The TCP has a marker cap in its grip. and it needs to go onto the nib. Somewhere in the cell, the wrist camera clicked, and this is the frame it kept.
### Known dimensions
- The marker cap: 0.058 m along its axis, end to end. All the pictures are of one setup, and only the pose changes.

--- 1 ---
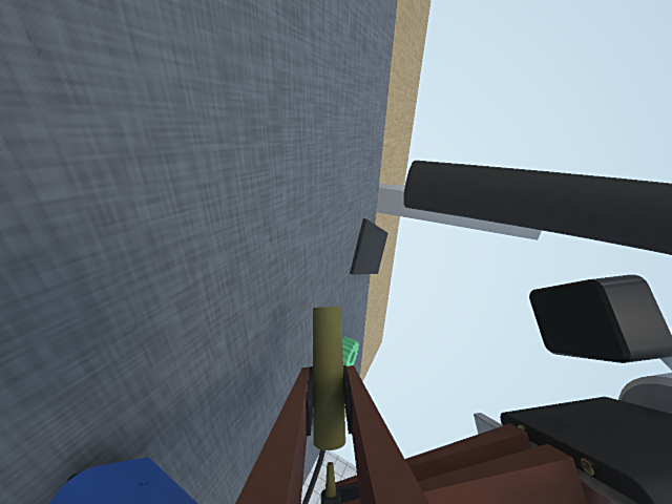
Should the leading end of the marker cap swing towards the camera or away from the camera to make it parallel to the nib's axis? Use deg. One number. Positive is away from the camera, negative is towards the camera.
0
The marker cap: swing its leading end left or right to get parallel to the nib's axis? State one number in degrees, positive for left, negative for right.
0
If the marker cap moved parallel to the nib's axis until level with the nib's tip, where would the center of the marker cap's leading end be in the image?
[330, 463]

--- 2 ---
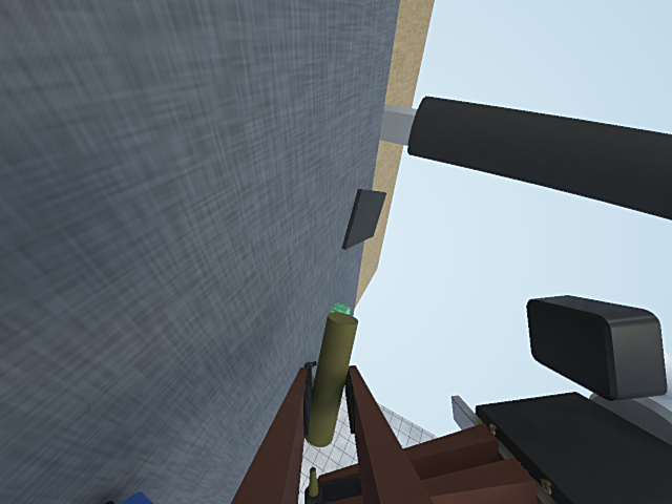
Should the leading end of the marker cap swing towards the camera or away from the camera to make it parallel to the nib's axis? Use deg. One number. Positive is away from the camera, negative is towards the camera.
-7
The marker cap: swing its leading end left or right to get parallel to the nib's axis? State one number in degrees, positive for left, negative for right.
-12
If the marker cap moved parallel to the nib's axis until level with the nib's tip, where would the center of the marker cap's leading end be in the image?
[318, 468]

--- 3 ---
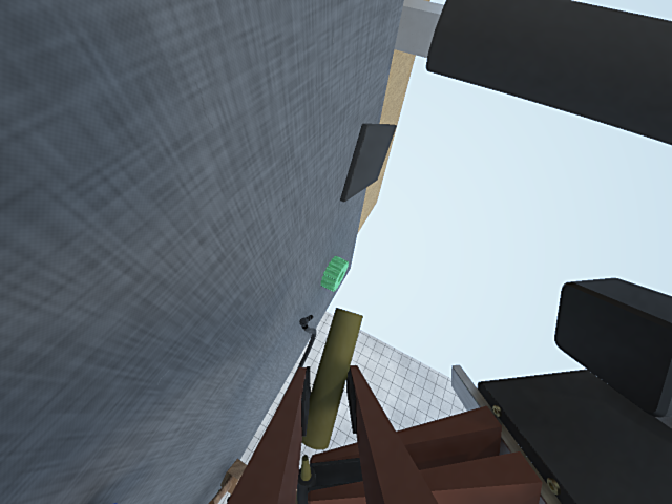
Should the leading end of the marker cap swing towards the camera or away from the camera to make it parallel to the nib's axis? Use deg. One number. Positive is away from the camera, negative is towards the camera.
27
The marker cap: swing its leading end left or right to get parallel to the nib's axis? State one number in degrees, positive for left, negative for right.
-21
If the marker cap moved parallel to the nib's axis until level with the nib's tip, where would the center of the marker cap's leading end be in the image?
[313, 455]

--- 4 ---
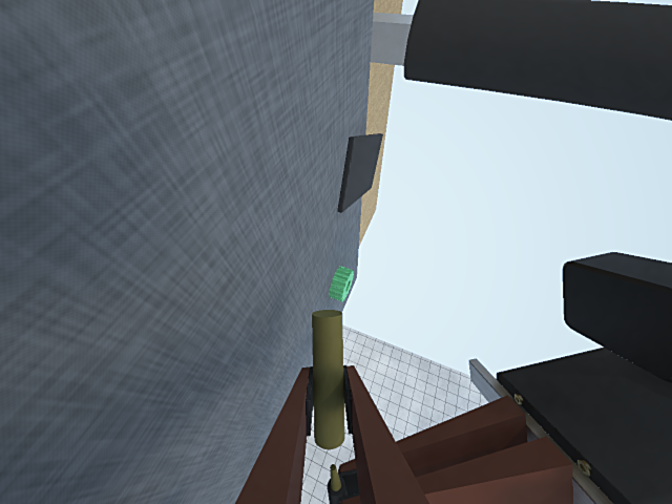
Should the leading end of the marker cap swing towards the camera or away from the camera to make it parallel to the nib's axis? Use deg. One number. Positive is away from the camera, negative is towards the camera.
11
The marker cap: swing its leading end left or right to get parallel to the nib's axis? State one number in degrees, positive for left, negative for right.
-9
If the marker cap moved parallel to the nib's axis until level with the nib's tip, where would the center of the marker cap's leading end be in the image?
[332, 454]

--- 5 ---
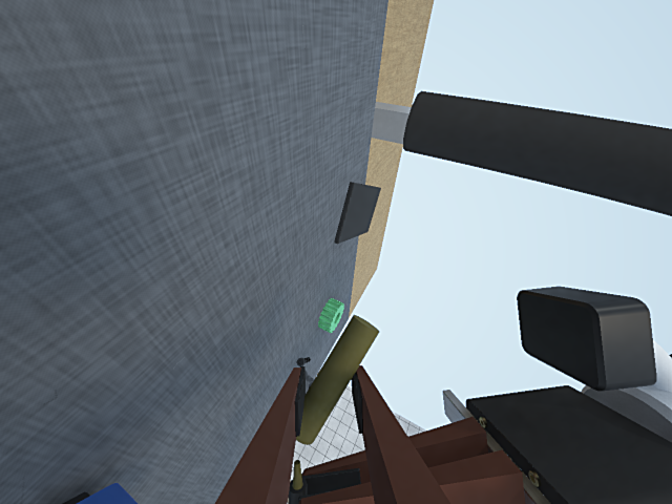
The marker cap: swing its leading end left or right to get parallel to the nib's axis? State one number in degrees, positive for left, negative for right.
-32
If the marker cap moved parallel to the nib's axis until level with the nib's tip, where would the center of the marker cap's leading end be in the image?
[301, 462]

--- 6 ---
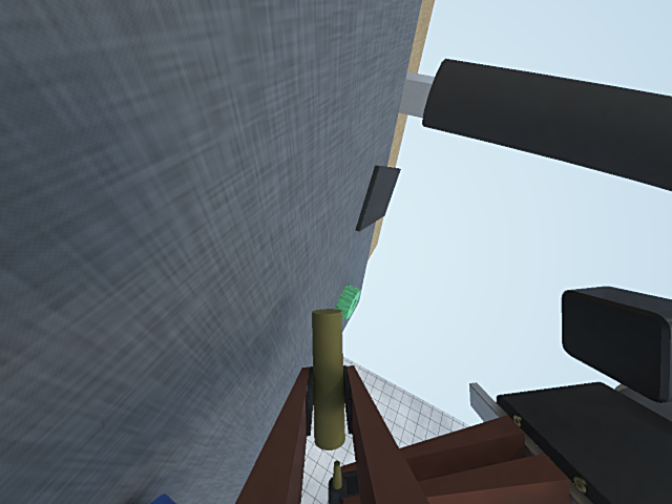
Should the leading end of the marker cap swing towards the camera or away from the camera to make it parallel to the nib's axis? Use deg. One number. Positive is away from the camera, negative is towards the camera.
10
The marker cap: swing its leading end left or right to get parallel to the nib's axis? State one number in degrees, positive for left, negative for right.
0
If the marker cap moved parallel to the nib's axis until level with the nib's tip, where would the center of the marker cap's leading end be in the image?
[330, 462]

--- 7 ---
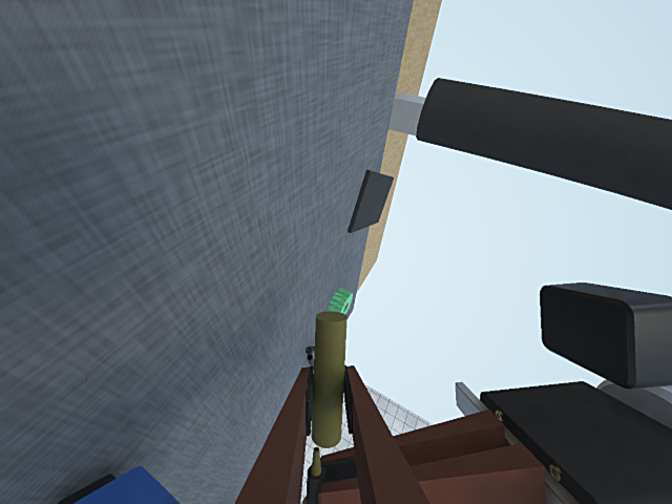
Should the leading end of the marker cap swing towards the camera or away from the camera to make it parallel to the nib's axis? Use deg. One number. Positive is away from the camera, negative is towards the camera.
-3
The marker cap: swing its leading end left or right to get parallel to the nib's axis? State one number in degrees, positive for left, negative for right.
-2
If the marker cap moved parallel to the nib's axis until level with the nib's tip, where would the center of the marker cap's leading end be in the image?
[326, 445]

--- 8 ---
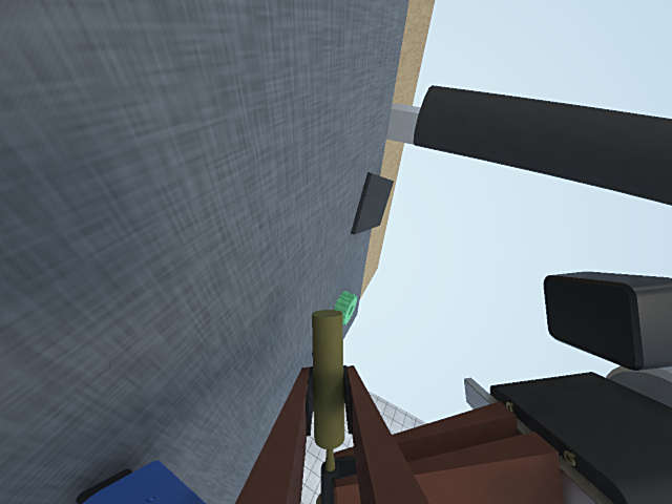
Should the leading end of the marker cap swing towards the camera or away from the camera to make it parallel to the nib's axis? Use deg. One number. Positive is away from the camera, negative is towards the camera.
0
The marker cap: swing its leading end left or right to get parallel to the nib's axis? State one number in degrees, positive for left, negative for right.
0
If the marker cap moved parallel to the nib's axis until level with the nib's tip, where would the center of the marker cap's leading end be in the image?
[329, 444]
